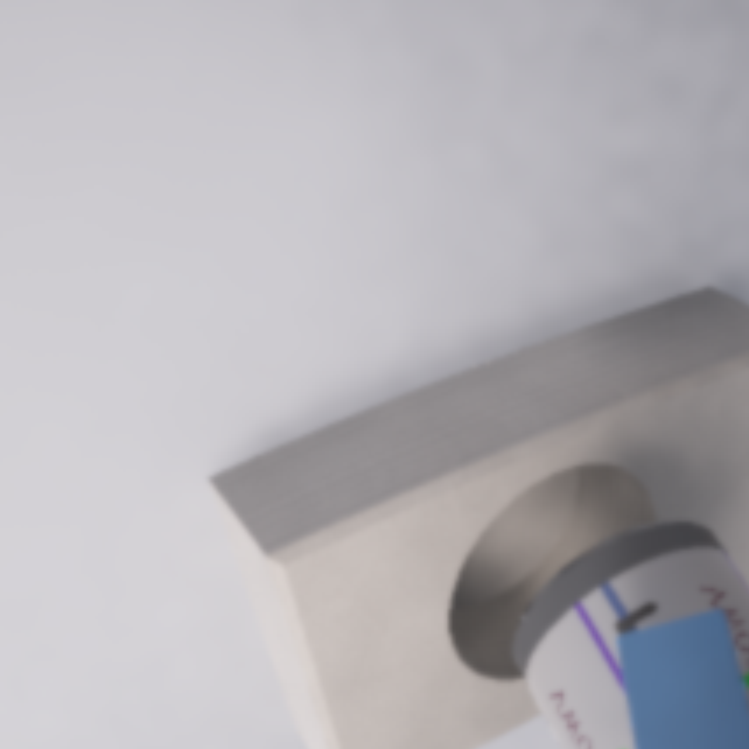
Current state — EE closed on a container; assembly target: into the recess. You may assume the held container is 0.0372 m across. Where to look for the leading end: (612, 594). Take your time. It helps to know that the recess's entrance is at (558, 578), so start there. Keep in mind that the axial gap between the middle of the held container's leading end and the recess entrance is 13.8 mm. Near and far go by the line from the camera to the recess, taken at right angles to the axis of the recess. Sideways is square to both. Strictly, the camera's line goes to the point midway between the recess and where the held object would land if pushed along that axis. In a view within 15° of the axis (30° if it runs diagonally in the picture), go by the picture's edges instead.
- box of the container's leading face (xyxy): [518, 521, 701, 657]
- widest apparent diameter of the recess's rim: 255 px
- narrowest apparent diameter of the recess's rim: 158 px
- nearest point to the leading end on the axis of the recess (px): (608, 625)
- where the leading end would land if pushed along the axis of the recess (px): (560, 547)
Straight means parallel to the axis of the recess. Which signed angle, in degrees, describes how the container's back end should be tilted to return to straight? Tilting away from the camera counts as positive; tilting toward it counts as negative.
-8°
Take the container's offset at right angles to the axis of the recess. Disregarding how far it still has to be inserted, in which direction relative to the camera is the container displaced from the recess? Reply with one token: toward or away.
toward
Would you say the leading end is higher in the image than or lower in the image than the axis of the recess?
higher
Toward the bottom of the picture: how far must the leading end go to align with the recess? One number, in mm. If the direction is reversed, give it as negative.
+4
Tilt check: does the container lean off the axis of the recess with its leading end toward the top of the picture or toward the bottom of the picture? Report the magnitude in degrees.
14 degrees up
